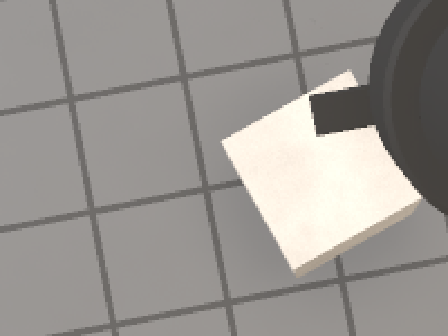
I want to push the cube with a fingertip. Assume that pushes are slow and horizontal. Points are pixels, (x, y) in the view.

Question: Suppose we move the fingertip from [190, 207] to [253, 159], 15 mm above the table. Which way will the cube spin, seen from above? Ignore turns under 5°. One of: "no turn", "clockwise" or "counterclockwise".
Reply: clockwise
